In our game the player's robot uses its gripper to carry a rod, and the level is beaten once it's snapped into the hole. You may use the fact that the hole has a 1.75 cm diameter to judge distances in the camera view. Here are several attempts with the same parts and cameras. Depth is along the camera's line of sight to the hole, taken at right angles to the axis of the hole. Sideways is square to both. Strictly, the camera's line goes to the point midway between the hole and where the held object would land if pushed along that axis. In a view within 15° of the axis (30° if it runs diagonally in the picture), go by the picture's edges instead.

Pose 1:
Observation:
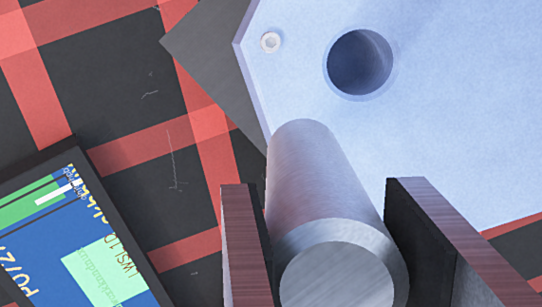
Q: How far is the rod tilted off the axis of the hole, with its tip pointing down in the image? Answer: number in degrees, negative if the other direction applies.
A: -1

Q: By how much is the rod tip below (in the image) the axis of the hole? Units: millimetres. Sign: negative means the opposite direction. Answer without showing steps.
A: 20
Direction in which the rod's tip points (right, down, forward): [0.18, -0.24, 0.95]

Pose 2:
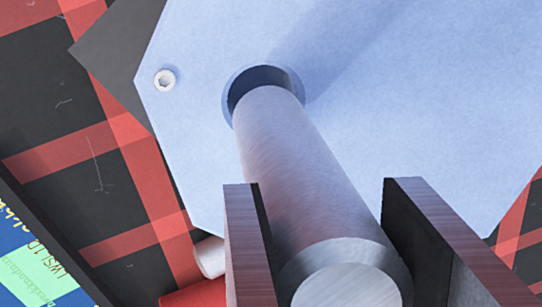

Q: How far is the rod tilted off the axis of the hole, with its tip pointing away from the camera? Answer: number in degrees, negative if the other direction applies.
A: 0

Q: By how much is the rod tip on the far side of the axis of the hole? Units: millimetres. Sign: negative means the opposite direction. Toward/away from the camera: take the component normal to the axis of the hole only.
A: 2
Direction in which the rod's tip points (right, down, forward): [0.05, -0.37, 0.93]

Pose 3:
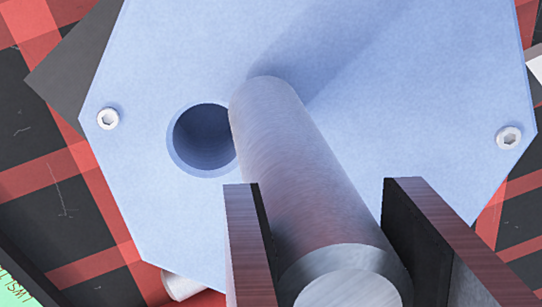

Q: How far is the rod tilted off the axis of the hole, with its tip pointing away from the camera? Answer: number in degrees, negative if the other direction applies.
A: -2

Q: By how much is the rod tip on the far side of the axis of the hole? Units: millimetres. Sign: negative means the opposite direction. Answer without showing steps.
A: -6
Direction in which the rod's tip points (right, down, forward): [0.04, -0.40, 0.91]

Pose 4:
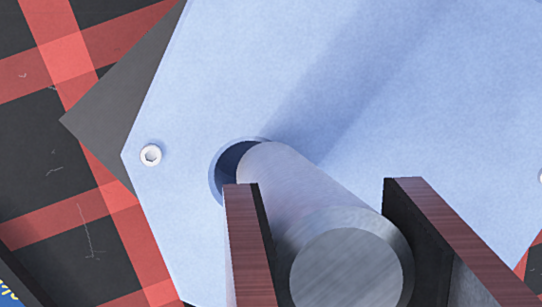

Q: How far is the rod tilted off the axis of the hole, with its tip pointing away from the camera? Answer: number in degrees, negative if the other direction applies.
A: 8
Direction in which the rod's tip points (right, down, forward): [0.07, -0.15, 0.99]

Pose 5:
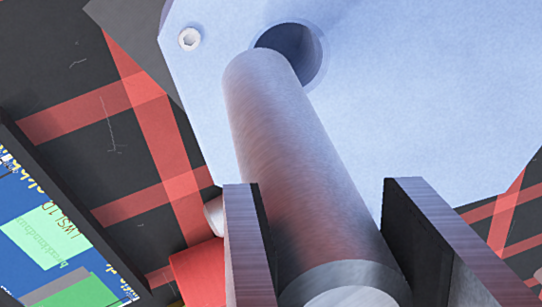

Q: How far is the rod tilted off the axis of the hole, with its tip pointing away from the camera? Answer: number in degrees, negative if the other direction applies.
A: -5
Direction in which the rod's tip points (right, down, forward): [0.01, -0.50, 0.87]

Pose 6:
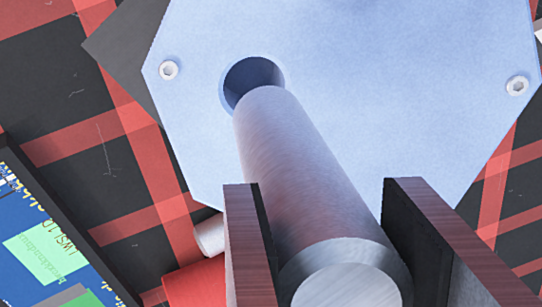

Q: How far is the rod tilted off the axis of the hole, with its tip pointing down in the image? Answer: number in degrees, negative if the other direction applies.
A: 0

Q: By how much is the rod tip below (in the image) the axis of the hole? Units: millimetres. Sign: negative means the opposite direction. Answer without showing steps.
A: 0
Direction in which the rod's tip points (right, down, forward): [0.05, -0.37, 0.93]

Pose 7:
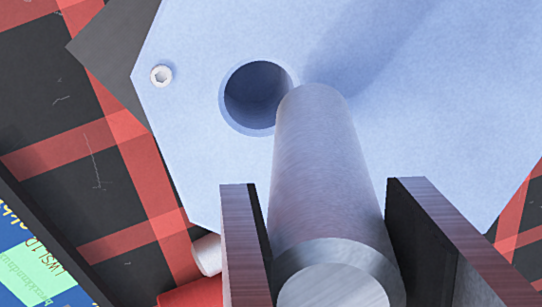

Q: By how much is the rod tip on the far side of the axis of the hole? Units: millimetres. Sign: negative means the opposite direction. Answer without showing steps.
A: 8
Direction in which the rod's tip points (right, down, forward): [0.20, -0.37, 0.91]

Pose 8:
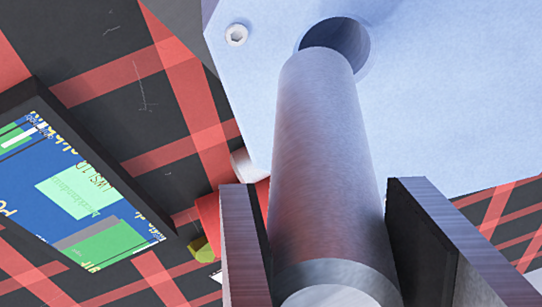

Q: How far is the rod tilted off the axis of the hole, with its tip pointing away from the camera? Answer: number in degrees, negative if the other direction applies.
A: 9
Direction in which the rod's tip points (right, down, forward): [0.20, -0.50, 0.84]
